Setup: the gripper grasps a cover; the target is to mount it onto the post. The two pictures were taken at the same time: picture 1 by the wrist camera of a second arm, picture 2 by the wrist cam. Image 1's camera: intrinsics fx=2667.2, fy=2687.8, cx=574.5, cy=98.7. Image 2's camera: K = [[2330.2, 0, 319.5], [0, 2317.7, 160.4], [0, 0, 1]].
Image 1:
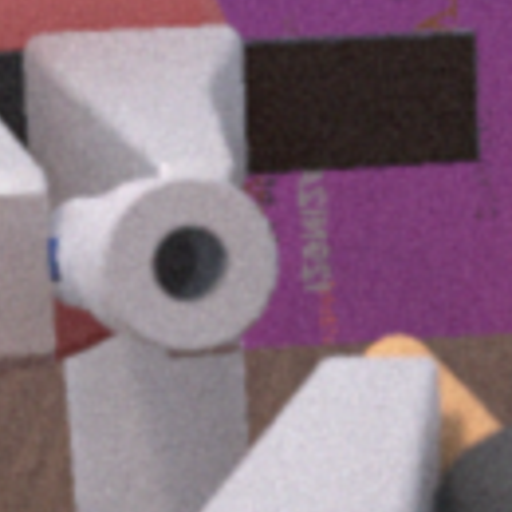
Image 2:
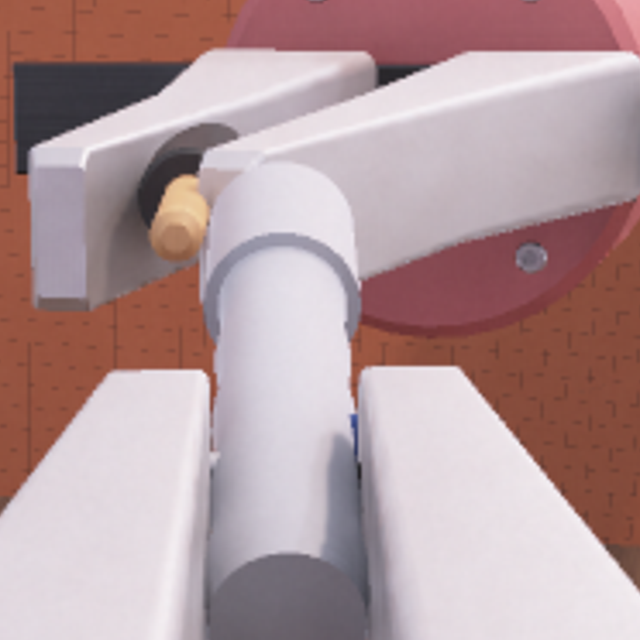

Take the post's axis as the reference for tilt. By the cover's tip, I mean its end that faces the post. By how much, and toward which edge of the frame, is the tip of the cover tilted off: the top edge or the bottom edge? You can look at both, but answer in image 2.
12° toward the top edge
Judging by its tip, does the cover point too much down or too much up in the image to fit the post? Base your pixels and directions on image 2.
up
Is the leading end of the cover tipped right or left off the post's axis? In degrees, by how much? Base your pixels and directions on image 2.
0 deg
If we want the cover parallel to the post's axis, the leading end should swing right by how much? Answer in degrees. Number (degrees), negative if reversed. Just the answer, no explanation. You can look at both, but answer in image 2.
0
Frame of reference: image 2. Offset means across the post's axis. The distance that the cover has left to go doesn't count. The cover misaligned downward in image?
No
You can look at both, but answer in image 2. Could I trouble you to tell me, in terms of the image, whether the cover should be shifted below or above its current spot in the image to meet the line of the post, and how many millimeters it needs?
Below, 3 mm
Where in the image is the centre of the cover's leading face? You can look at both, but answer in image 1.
[190, 264]
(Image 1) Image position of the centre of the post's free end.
[392, 370]
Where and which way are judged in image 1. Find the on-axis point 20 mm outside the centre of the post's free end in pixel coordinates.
[328, 297]
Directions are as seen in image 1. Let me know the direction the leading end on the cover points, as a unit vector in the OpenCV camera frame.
[0.29, -0.04, -0.96]
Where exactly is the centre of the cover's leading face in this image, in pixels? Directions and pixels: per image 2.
[280, 229]
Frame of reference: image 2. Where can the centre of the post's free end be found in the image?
[175, 237]
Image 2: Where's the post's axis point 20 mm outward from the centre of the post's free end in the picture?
[165, 270]
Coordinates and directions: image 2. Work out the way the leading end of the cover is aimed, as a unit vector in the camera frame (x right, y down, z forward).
[-0.02, -0.31, 0.95]
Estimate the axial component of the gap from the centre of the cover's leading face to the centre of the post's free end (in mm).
19
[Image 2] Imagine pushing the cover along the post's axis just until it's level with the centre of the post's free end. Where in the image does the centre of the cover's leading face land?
[280, 201]
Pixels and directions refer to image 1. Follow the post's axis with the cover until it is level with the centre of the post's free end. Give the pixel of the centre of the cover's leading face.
[238, 331]
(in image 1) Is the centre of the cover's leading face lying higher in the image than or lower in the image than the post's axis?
higher
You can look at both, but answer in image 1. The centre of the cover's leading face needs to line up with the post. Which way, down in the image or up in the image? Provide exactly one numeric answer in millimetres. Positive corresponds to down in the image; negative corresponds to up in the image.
3
